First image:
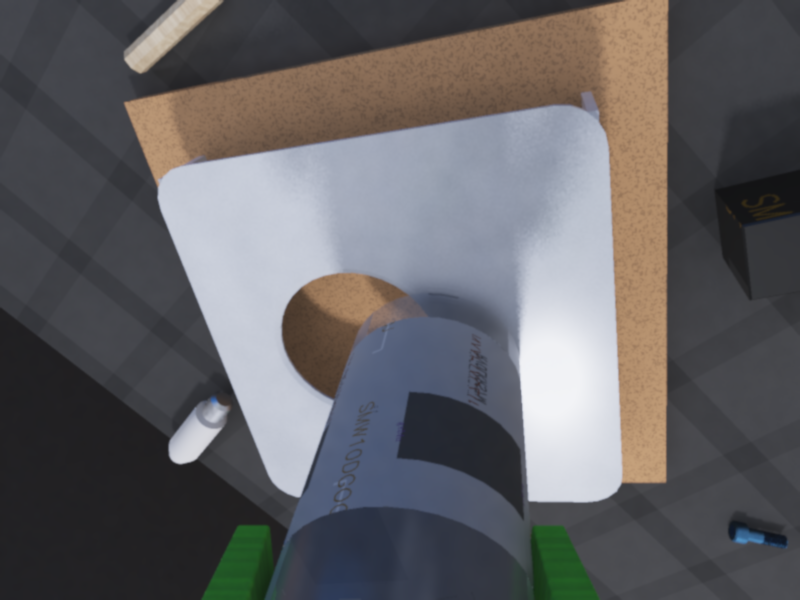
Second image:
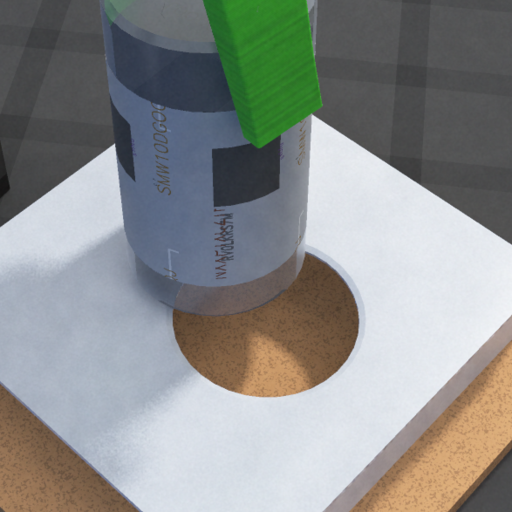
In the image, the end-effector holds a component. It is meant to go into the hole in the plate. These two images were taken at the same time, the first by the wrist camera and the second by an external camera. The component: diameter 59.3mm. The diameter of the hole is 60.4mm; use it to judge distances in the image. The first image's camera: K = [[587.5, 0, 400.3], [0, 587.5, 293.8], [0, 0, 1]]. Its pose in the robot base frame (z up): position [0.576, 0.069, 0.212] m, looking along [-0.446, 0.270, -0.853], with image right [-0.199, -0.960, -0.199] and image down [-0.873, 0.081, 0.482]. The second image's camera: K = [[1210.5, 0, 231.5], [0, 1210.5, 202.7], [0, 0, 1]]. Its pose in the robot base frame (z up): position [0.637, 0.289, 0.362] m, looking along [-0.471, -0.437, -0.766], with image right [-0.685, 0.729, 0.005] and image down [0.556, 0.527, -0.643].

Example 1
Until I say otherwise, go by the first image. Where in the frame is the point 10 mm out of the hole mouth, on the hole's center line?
[349, 362]
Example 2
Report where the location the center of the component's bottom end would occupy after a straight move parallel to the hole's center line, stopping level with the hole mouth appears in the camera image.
[436, 358]
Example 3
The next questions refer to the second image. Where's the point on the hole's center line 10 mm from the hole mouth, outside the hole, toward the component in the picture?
[266, 296]
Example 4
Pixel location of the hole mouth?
[265, 314]
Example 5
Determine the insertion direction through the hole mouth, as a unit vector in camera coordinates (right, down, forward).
[0.00, 0.64, 0.77]
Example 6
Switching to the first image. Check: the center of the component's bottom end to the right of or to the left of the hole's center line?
right
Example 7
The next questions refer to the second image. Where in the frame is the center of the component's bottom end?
[216, 250]
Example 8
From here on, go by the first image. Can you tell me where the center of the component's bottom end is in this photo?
[435, 361]
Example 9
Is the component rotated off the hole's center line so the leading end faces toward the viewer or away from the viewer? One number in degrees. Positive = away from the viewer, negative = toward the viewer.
0
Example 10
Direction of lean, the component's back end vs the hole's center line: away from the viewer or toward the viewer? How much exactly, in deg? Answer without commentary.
0 degrees
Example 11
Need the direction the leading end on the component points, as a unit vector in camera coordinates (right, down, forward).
[0.13, -0.51, 0.85]
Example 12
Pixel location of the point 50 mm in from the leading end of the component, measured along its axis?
[420, 468]
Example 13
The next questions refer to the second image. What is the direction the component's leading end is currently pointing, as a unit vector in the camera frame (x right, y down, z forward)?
[0.01, 0.69, 0.72]
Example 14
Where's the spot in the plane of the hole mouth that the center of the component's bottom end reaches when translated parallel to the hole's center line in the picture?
[216, 254]
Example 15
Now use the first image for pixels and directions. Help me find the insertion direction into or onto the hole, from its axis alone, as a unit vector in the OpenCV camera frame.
[0.20, -0.48, 0.85]
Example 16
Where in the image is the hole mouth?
[357, 347]
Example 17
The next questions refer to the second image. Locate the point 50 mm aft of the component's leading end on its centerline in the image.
[213, 140]
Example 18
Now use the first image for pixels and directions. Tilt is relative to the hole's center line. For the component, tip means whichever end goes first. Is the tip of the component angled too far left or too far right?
Too far left
